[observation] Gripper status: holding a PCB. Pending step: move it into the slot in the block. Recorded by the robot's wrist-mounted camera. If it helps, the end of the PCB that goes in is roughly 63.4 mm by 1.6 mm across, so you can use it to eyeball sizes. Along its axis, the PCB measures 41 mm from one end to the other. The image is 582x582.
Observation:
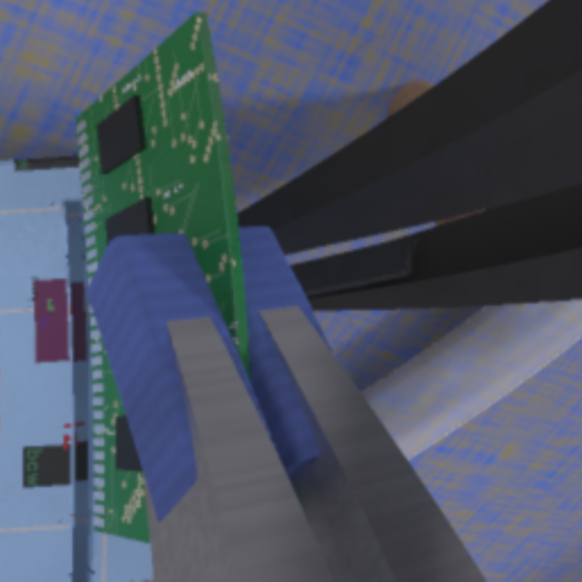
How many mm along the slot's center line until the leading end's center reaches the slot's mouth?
Can't tell exactly when looking along the axis: about 1 to 17 mm. A side view would help.
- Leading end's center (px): (94, 320)
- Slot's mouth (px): (83, 398)
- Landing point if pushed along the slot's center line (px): (85, 325)
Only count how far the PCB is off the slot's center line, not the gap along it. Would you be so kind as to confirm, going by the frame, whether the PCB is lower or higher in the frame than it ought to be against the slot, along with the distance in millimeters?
Higher, 11.7 mm
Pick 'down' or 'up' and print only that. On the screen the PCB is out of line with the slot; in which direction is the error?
up
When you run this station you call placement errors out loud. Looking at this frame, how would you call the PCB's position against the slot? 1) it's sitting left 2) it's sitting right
2
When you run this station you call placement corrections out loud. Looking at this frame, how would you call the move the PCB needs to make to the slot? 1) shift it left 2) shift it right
1
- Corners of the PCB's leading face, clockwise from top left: (75, 125), (84, 125), (102, 521), (92, 523)
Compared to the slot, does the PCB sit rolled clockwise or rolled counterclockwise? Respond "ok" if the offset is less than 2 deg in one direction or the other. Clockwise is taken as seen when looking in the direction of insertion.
ok
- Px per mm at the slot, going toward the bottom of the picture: 6.2
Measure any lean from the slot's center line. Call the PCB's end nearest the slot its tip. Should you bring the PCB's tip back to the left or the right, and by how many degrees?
The right, 16°
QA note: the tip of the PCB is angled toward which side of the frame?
Left
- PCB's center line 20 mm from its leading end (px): (154, 302)
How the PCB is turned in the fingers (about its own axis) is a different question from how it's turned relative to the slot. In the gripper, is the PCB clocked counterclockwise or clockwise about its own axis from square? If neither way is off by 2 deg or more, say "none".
none
